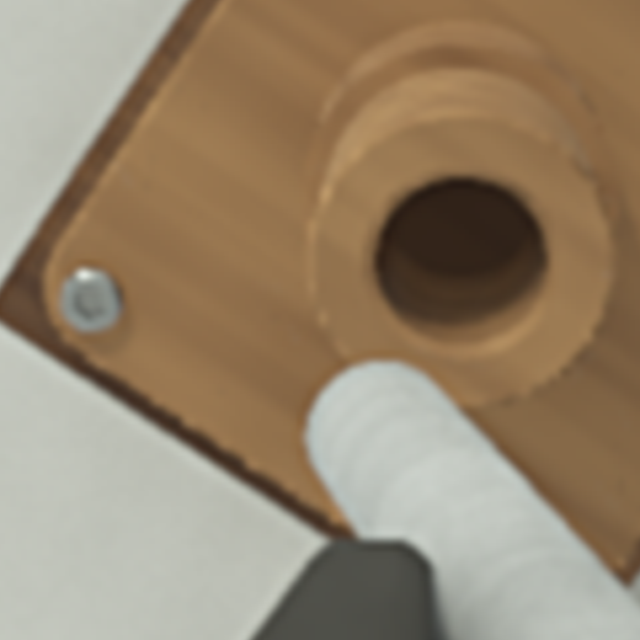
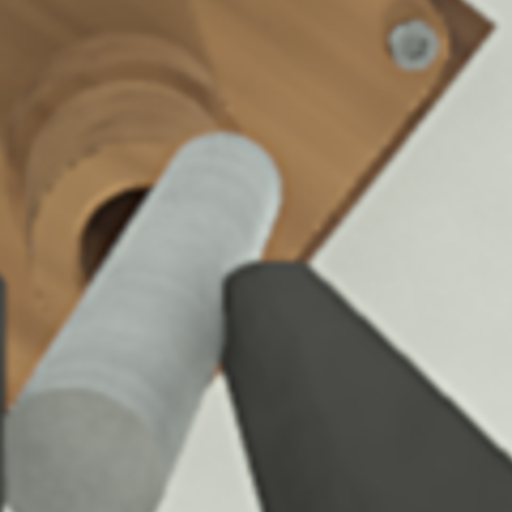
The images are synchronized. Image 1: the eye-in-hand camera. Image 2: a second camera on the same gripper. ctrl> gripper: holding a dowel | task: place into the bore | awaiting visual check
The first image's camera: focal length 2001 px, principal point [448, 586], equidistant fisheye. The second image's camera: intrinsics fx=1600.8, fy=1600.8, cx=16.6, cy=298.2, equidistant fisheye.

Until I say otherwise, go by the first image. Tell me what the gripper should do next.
Swing the dowel's back end 15° to the left, pivoting on its tip. Move the dowel 0.0052 m to the right and 0.0096 m toward the viewer. Then slide it straight in.
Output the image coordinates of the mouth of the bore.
[461, 263]
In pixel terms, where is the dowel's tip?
[379, 432]
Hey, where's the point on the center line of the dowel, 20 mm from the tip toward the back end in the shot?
[457, 533]
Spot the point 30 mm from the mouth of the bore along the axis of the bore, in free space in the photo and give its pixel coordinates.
[464, 383]
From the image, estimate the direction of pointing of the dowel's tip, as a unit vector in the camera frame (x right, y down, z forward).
[-0.26, -0.37, 0.89]
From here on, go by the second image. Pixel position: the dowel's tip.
[222, 189]
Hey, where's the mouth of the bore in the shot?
[145, 252]
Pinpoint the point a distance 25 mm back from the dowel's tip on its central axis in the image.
[172, 288]
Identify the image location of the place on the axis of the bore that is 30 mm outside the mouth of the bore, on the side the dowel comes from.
[174, 382]
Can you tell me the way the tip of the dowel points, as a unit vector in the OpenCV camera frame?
[0.26, -0.35, 0.90]
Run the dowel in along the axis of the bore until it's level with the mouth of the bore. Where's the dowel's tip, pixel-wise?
[209, 156]
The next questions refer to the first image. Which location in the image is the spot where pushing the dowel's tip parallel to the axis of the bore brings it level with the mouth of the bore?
[383, 388]
